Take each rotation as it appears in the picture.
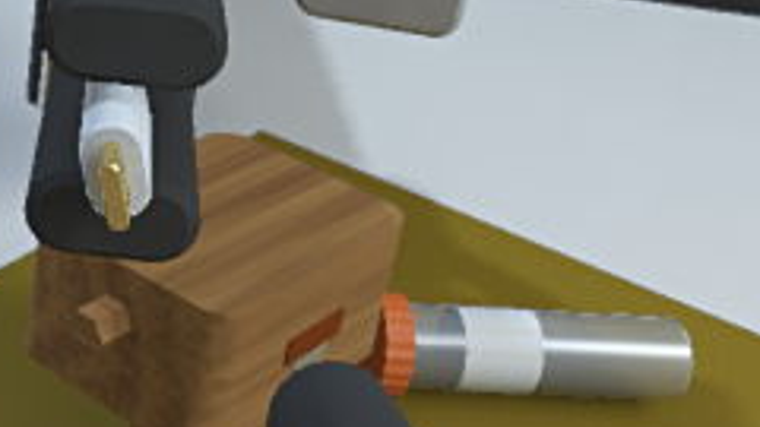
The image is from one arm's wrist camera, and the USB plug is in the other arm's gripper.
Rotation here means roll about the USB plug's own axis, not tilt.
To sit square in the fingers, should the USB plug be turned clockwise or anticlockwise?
Clockwise

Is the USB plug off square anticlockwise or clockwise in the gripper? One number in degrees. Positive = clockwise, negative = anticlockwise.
-17
